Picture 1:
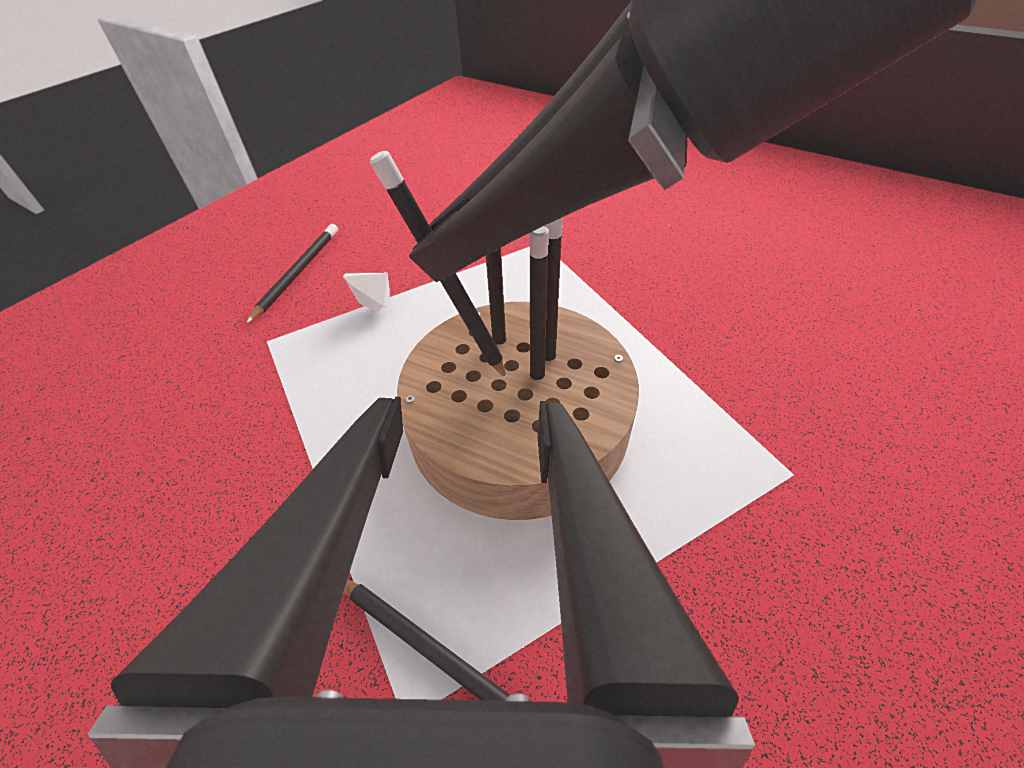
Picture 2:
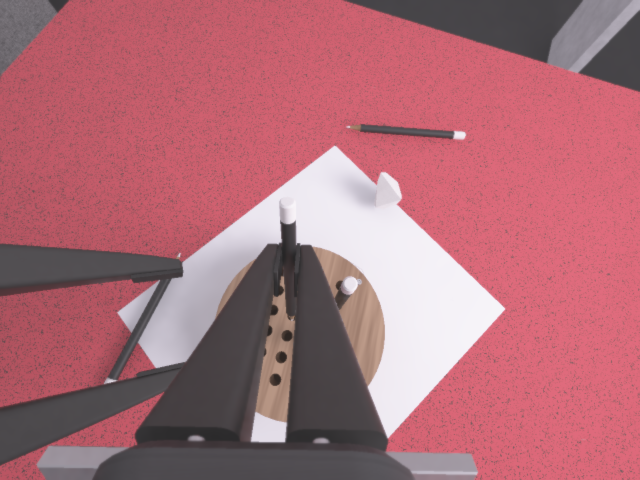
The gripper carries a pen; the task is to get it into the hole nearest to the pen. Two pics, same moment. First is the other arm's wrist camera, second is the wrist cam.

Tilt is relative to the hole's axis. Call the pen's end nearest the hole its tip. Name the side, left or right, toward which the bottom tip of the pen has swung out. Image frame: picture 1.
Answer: right
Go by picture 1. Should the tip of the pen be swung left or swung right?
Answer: It should be swung left.
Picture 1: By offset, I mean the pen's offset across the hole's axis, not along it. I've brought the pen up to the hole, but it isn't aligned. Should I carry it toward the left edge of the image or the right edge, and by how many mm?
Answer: The left edge, 5 mm
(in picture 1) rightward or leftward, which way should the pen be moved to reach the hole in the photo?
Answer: leftward
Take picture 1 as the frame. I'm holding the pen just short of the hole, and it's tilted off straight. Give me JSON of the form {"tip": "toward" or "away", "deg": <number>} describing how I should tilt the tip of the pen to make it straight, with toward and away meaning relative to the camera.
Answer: {"tip": "away", "deg": 6.9}
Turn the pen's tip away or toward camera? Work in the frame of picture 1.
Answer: away
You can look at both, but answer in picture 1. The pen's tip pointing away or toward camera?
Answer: toward
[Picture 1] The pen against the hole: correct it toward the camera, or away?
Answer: away
